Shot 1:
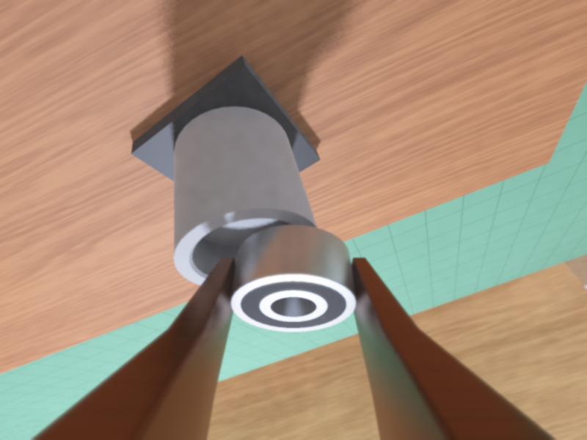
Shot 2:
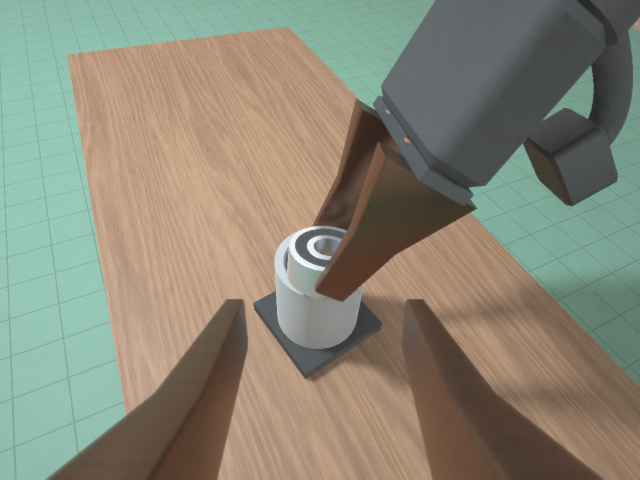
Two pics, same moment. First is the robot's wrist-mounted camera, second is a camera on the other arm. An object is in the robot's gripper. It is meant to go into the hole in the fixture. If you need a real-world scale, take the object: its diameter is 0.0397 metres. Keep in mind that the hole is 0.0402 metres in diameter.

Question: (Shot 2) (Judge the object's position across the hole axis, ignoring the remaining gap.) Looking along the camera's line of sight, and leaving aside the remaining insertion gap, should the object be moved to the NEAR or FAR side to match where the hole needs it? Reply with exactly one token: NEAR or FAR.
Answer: FAR
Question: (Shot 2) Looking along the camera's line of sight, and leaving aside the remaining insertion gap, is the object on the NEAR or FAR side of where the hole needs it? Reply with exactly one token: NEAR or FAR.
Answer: NEAR
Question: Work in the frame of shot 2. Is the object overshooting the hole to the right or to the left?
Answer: right
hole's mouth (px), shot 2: [321, 260]
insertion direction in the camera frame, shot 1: [-0.22, -0.78, 0.59]
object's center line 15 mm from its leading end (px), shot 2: [327, 251]
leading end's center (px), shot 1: [293, 260]
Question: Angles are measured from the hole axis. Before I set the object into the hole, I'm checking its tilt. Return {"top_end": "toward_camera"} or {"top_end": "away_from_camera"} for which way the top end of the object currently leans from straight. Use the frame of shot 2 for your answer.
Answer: {"top_end": "away_from_camera"}
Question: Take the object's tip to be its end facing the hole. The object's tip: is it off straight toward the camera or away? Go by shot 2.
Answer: Toward, by 13°.
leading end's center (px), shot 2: [324, 274]
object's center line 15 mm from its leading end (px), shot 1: [293, 299]
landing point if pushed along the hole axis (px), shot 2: [324, 281]
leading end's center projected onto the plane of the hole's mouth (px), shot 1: [290, 247]
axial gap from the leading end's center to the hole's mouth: 5.8 mm
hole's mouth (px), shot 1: [250, 255]
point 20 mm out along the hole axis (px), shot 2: [323, 235]
